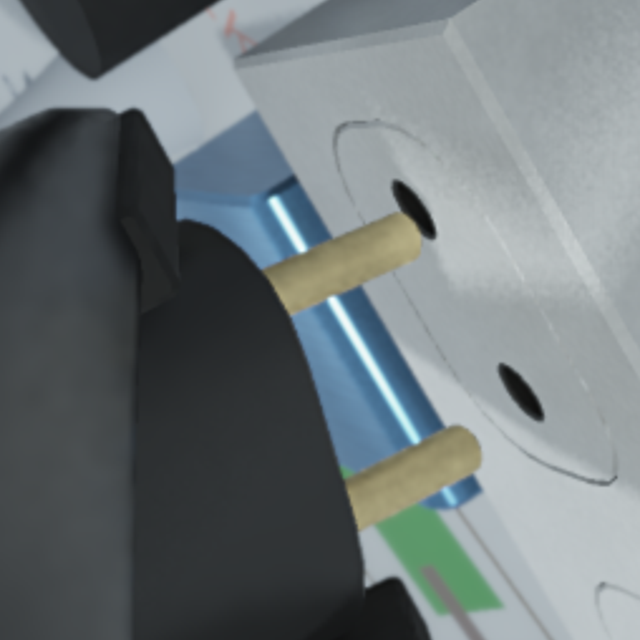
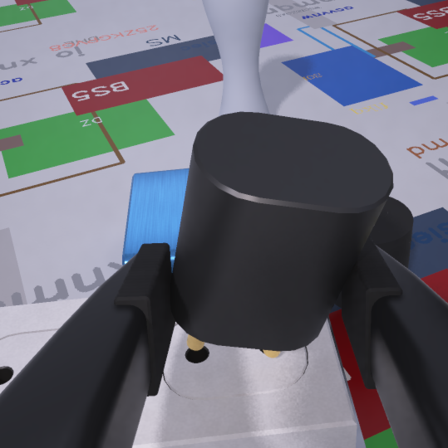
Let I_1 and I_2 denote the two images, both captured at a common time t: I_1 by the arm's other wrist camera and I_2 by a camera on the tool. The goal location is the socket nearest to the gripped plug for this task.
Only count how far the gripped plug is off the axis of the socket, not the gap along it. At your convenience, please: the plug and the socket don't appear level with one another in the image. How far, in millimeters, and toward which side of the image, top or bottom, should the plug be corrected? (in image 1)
Toward the top, 1 mm
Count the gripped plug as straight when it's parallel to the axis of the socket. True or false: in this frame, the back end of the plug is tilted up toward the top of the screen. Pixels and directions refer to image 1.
True
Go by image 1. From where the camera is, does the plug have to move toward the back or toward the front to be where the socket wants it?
back
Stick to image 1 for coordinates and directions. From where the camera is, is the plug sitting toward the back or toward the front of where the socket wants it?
front
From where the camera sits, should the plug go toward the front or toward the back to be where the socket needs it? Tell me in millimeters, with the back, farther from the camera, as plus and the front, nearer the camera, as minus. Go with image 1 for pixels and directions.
+4 mm
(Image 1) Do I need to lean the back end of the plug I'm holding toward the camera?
No.
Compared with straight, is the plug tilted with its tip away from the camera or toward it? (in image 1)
It's tilted with its tip away from the camera.
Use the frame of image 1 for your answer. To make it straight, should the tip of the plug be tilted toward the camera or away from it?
The tip should be tilted 17° toward the camera.
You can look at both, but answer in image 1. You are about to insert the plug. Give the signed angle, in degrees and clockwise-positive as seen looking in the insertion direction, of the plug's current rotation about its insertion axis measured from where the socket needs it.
+5°
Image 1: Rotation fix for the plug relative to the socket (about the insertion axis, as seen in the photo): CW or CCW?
CCW
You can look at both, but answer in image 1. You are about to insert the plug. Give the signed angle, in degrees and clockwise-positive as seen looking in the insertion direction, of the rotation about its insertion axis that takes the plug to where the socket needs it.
-5°
